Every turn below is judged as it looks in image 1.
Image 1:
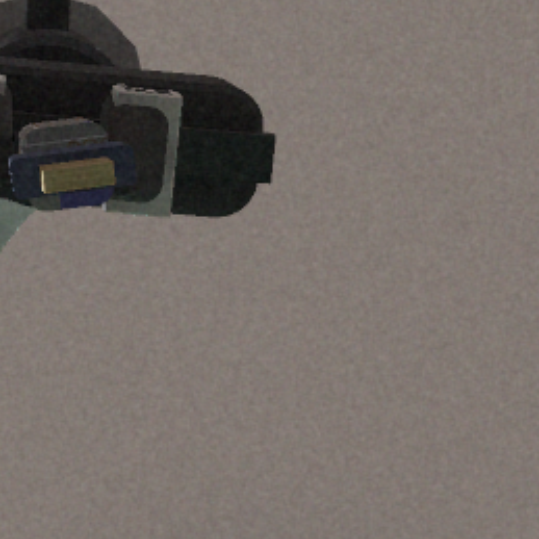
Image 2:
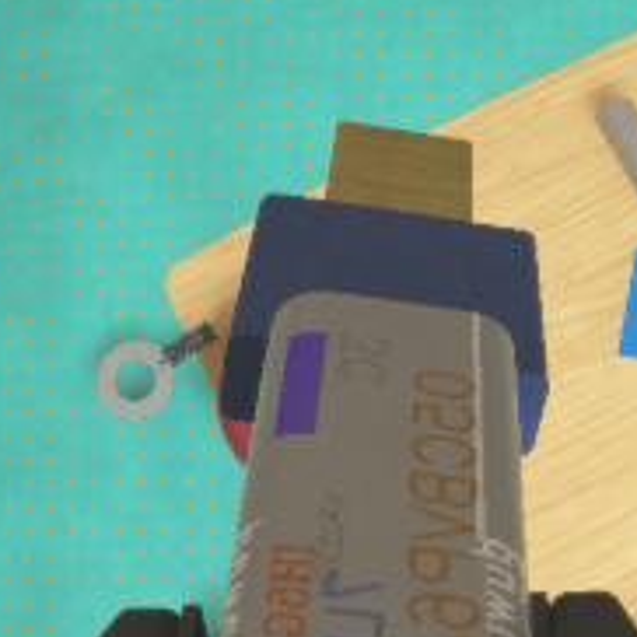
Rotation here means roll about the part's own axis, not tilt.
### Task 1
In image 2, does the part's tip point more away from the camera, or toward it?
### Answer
away

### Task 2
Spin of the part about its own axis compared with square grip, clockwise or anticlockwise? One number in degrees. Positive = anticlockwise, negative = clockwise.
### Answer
13
